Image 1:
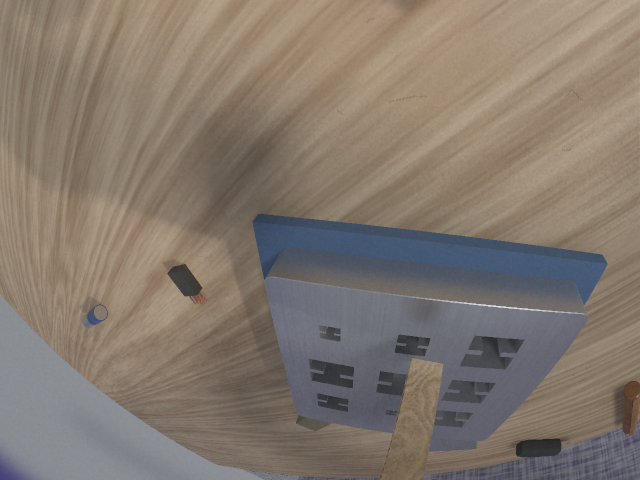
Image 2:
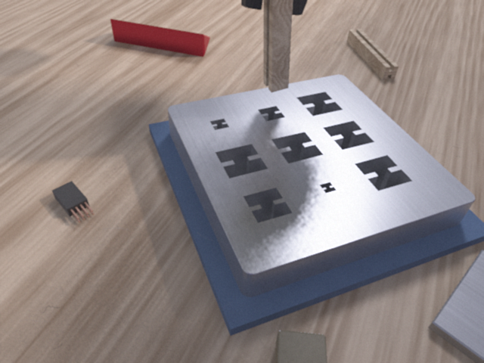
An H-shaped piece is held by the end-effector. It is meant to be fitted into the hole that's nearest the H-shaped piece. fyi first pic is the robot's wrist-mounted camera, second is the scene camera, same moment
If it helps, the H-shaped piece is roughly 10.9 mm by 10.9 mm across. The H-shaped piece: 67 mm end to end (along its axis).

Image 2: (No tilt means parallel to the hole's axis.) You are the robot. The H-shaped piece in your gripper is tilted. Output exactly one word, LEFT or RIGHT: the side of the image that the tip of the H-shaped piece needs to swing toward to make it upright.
LEFT
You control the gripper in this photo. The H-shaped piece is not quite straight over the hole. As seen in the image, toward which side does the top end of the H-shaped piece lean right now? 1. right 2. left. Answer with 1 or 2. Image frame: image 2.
2
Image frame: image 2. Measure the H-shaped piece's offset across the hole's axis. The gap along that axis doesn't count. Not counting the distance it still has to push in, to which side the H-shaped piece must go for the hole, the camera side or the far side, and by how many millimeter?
To the camera side, 7.9 mm.
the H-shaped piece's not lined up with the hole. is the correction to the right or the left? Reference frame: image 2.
to the left
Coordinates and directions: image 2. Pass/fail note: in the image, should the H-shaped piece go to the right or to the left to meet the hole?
To the left
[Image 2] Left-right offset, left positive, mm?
-0.8 mm
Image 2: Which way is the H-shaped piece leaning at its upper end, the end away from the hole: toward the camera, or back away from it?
Toward the camera
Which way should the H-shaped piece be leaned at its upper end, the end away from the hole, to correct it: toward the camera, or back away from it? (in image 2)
Back away from it
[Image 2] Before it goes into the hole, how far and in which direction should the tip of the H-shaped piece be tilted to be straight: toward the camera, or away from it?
2.3° toward the camera
